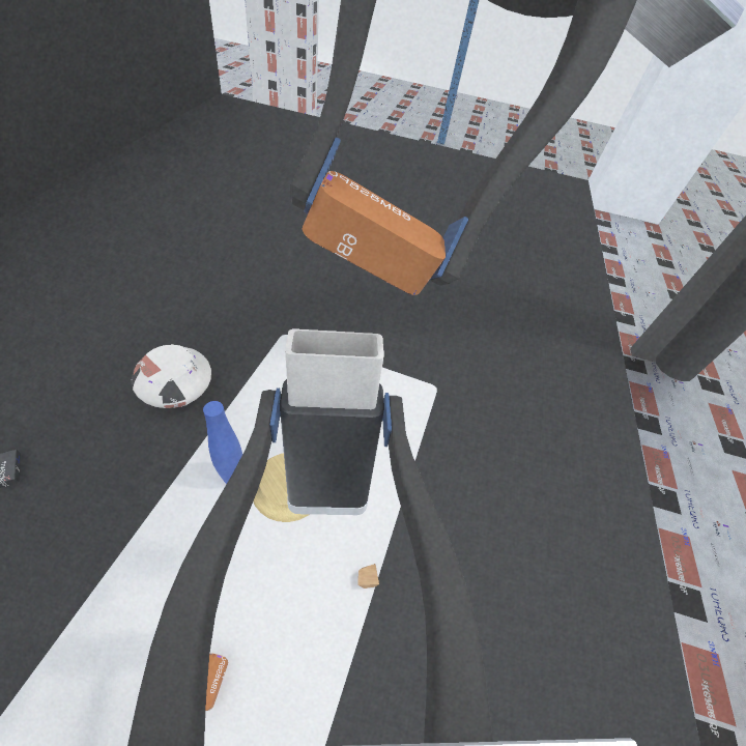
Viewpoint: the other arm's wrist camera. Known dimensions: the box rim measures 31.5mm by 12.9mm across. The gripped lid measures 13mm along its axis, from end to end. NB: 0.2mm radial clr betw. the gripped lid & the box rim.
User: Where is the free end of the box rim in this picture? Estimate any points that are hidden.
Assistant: [335, 343]

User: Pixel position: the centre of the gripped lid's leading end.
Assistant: [364, 253]

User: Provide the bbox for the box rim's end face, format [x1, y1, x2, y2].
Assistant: [284, 328, 384, 359]

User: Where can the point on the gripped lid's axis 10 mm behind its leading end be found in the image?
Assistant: [382, 223]

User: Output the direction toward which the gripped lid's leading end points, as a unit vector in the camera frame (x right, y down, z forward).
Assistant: [-0.47, 0.62, 0.62]

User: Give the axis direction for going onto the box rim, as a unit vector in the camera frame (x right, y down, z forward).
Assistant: [-0.09, 0.71, 0.70]

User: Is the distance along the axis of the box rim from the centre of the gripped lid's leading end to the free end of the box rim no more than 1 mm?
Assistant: no

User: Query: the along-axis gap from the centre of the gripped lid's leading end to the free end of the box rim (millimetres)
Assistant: 30.2 mm

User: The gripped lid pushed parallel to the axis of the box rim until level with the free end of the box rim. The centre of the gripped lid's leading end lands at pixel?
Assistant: [357, 337]

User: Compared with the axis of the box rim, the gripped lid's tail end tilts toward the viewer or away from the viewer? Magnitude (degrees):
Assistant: 0°

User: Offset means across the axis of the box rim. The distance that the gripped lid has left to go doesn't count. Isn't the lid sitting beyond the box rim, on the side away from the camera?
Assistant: Yes

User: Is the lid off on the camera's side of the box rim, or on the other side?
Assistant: the other side

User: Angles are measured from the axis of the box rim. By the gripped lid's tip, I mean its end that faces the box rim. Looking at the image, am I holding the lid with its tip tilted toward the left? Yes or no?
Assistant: Yes

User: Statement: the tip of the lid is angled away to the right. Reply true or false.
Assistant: false

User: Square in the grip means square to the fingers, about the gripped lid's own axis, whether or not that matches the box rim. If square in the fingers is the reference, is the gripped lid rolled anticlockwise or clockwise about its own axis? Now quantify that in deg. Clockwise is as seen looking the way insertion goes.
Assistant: clockwise, 1°

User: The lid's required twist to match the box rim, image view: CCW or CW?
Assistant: CCW

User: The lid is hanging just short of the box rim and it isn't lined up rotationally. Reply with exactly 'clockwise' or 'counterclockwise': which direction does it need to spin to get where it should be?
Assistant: counterclockwise
